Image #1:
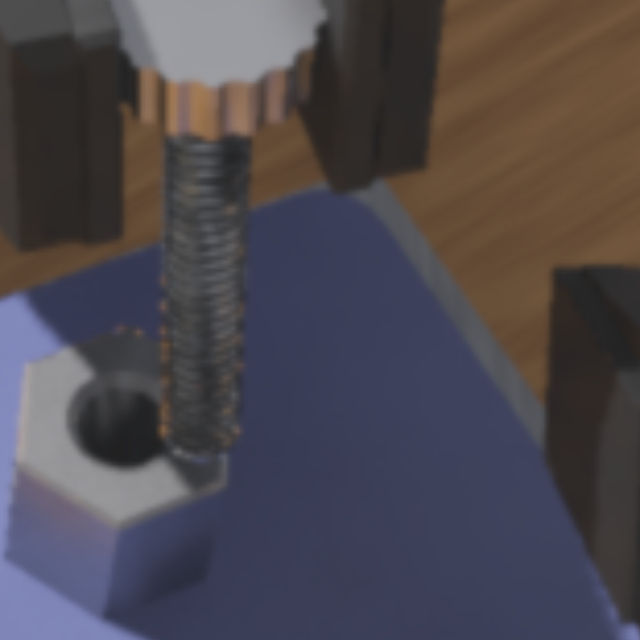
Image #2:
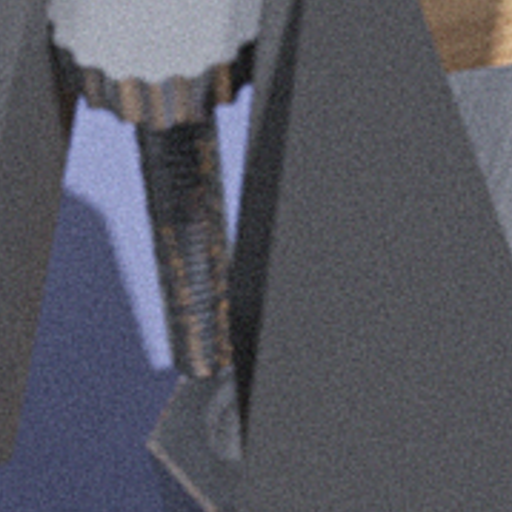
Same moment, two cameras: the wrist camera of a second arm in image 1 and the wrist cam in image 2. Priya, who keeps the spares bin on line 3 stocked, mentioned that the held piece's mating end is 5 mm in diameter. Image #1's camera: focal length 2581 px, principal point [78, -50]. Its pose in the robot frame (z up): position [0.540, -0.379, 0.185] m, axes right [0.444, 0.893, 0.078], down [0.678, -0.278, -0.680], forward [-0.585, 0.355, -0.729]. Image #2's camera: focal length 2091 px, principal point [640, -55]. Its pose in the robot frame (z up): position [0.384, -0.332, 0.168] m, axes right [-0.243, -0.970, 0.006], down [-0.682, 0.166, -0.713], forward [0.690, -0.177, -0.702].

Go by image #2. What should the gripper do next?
Tilt the held piece's rear end 3 degrees to the left and 5 degrees away from the viewer, pivoting on its leading end. Shift the held piece 3 mm to the right and 4 mm toward the viewer. Then guide it straight in.
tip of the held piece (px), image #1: [200, 429]
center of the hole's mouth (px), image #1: [125, 421]
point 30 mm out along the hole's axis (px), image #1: [175, 121]
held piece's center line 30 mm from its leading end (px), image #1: [208, 101]
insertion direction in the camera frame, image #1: [-0.08, 0.68, 0.73]
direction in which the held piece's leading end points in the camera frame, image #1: [0.02, 0.72, 0.70]
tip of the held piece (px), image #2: [205, 351]
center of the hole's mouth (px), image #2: [260, 417]
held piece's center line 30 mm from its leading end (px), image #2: [170, 80]
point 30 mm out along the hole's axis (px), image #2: [196, 128]
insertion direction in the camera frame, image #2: [-0.01, 0.71, 0.70]
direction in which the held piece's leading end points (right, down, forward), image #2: [-0.09, 0.66, 0.75]
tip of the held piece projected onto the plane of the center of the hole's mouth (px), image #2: [211, 376]
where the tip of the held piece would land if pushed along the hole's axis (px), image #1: [194, 455]
